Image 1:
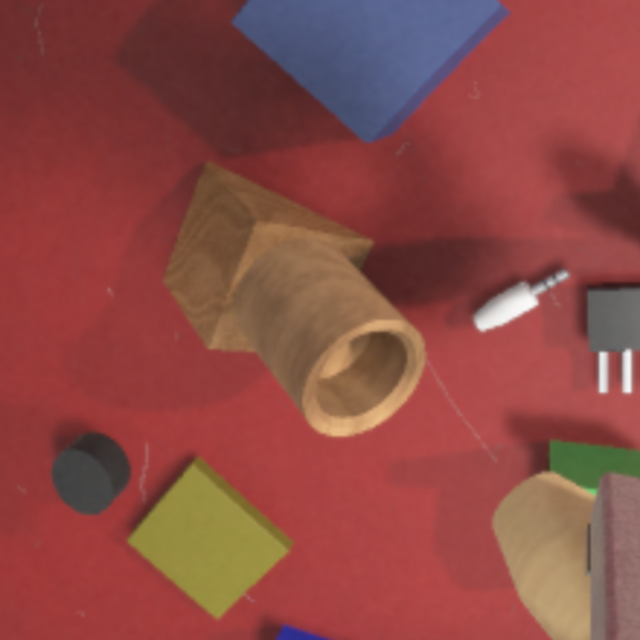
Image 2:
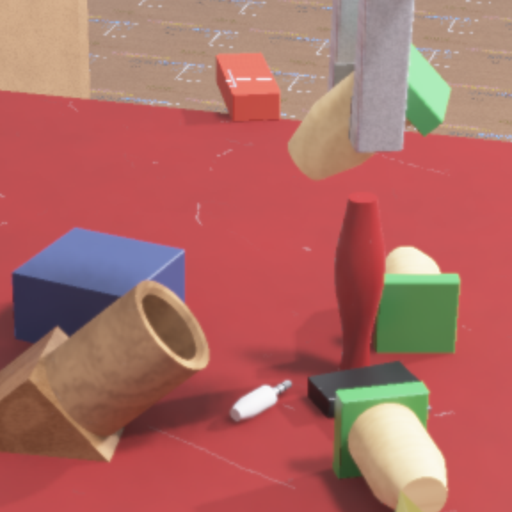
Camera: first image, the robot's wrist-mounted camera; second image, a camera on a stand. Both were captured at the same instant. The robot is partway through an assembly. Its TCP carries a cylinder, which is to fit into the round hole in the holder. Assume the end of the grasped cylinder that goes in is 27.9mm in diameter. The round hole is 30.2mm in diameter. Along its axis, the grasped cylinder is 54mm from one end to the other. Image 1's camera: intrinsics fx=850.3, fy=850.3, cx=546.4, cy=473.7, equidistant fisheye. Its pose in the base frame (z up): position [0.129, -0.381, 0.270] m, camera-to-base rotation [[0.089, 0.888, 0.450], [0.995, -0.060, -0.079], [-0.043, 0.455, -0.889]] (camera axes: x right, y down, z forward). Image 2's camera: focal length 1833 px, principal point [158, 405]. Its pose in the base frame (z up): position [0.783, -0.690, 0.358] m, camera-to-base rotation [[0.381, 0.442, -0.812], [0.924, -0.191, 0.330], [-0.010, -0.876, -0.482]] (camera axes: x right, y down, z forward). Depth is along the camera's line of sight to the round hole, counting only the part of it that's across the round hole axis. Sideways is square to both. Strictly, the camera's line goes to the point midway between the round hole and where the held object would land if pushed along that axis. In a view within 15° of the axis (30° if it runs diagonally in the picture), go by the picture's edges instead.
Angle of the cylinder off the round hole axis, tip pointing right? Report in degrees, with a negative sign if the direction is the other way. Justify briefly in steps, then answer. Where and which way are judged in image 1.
Tip at [527, 503]
20 mm back along its center line: [584, 569]
If it were straight, that would be at [587, 567]
The difference has a component of 3.8 px left
At about 4.9 px/mm, that's 3.8 / 4.9 = 0.8 mm
Its back end leans asin(0.8 / 20) = 2° that way, so its tip points right
Final answer: 2
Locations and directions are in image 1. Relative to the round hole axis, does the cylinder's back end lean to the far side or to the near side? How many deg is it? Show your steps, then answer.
Tip at [527, 503]
20 mm back along its center line: [584, 569]
If it were straight, that would be at [587, 567]
The difference has a component of 0.1 px to the far side
At about 1.78 px/mm, that's 0.1 / 1.78 = 0.1 mm
Its back end leans asin(0.1 / 20) = 0° that way
Final answer: 0 deg
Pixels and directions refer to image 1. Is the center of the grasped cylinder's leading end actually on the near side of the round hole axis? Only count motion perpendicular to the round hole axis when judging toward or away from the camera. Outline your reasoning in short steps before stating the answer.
Image 1: tip at [527, 503], round hole at [366, 379]
Image 2: tip at [304, 160], round hole at [172, 324]
Let g be the gap along the axis, d the offset away from image 1's camera, and s the offset to the right in image 1
s ≈ 8.8 mm
In image 1 it looks 42.3 mm out along the axis: 0.76 g + 0.65 d - 0.02 s = 42.3
In image 2 it looks -18.7 mm across the axis (down is positive): 0.95 d + 0.32 s = -18.7
Solving: g = 75.3 mm, d = -22.6 mm
Final answer: Yes
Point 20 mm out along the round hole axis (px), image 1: [402, 421]
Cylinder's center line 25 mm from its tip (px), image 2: [355, 120]
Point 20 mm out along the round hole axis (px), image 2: [211, 295]
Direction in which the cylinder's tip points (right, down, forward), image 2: [-0.70, 0.53, 0.49]
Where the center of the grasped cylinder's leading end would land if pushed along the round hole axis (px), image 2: [157, 275]
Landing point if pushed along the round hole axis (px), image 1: [352, 316]
